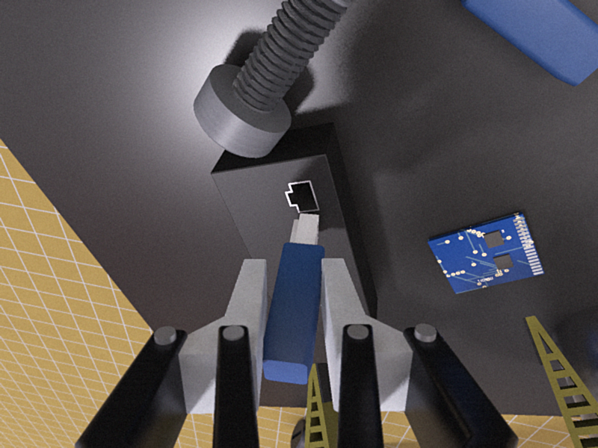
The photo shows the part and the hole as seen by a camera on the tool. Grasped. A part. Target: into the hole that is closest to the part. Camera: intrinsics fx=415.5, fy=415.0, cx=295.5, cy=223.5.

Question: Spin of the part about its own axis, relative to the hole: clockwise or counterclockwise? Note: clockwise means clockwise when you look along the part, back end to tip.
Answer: Clockwise
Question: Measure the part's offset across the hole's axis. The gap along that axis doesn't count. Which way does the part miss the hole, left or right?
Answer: right
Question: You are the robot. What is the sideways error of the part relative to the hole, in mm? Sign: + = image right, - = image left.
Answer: +4.3 mm
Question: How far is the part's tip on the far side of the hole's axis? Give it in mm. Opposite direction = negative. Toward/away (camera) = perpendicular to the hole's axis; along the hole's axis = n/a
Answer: 9.8
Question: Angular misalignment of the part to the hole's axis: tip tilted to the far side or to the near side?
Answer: Near side
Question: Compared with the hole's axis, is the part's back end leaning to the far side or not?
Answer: Yes
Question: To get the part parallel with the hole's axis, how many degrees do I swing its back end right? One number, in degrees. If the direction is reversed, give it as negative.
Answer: -3
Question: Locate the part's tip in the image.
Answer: (309, 224)
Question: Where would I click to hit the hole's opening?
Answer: (304, 197)
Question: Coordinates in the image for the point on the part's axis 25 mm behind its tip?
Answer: (300, 280)
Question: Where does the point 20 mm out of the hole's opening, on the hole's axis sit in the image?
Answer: (293, 234)
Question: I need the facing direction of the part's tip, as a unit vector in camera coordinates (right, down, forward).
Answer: [0.14, -0.72, 0.68]
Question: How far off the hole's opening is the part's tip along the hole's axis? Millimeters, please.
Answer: 2.6 mm
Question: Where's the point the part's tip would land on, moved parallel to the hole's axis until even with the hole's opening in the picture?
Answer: (310, 220)
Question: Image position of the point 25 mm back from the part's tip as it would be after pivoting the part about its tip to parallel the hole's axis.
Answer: (297, 275)
